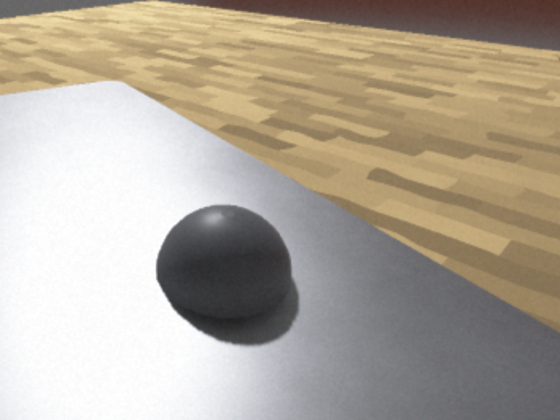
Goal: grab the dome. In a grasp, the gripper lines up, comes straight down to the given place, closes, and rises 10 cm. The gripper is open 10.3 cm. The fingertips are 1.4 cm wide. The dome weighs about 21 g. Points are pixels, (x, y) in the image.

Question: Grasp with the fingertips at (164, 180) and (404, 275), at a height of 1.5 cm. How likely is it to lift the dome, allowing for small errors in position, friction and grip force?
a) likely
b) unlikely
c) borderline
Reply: b
